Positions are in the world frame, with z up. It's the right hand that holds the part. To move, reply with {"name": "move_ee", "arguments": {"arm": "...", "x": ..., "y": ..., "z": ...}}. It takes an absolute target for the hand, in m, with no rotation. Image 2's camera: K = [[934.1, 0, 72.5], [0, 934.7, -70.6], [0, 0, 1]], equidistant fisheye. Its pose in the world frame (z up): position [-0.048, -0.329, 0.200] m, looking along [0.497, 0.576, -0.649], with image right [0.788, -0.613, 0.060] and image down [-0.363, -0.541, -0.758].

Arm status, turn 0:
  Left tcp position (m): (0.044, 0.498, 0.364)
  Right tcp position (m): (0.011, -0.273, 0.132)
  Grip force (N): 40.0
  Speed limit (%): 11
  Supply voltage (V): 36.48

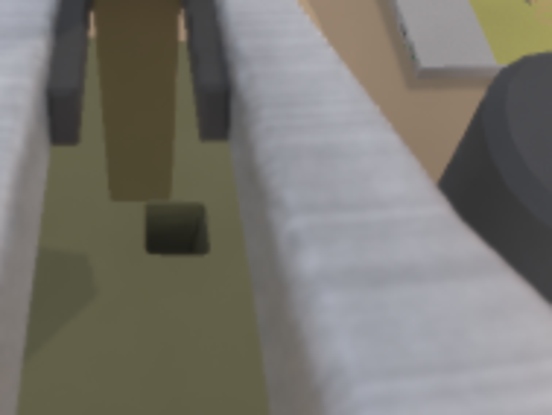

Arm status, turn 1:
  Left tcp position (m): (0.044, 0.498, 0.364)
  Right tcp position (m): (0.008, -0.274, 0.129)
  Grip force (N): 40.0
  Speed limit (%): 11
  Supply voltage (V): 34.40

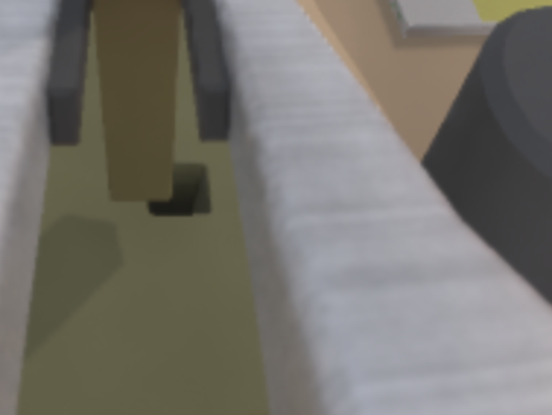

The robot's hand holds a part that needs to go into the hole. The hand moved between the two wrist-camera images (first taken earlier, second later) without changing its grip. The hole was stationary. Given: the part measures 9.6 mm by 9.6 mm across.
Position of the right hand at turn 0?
(0.011, -0.273, 0.132)

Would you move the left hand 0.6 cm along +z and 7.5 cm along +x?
{"name": "move_ee", "arguments": {"arm": "left", "x": 0.119, "y": 0.498, "z": 0.370}}
